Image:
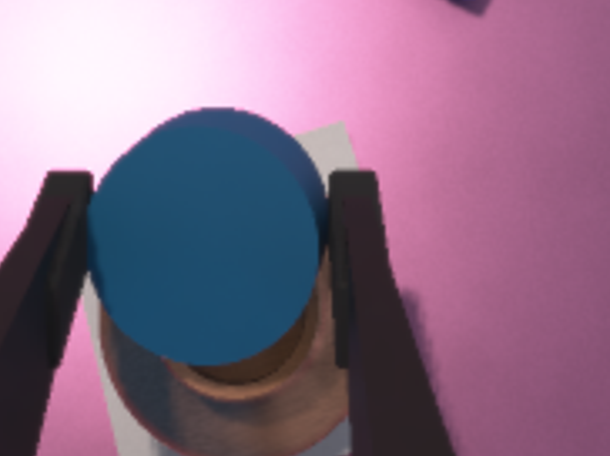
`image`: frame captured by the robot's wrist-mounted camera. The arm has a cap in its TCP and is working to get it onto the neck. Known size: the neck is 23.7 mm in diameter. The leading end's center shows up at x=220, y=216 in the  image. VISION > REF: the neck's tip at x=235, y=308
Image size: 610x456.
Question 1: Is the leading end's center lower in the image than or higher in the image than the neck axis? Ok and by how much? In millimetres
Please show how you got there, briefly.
Leading end at x=220, y=216, neck at x=235, y=308
Gap along the axis ≈ 7.3 mm
Pushed straight on, it lands at x=223, y=220
Its miss has a component of 87.9 px toward the top of the picture
Scale that way ≈ 7.58 px/mm
Offset = 87.9 / 7.58 = 11.6 mm
=> 11.6 mm higher

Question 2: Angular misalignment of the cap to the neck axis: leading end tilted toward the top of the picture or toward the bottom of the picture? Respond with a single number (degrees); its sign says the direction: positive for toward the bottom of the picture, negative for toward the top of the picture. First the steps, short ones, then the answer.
Leading end at x=220, y=216
10 mm back along its center line: x=205, y=238
If it were straight, that would be at x=216, y=209
The difference has a component of 27.8 px toward the bottom of the picture
At about 8.18 px/mm, that's 27.8 / 8.18 = 3.4 mm
Its rear end leans asin(3.4 / 10) = 20° that way, so its leading end points toward the top of the picture
=> -20

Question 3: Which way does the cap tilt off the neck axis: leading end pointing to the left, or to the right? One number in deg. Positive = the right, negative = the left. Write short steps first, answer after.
Leading end at x=220, y=216
10 mm back along its center line: x=205, y=238
If it were straight, that would be at x=216, y=209
The difference has a component of 11.2 px to the left
At about 7.91 px/mm, that's 11.2 / 7.91 = 1.4 mm
Its rear end leans asin(1.4 / 10) = 8° that way, so its leading end points to the right
=> 8

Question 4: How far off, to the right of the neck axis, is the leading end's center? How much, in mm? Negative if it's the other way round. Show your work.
Leading end at x=220, y=216, neck at x=235, y=308
Gap along the axis ≈ 7.3 mm
Pushed straight on, it lands at x=223, y=220
Its miss has a component of 13.6 px to the left
Scale that way ≈ 7.25 px/mm
Offset = 13.6 / 7.25 = 1.9 mm
=> -1.9
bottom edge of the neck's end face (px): x=234, y=398
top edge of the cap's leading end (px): x=215, y=106
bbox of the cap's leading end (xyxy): [113, 106, 330, 325]
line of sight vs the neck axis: 2°
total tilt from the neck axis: 22°
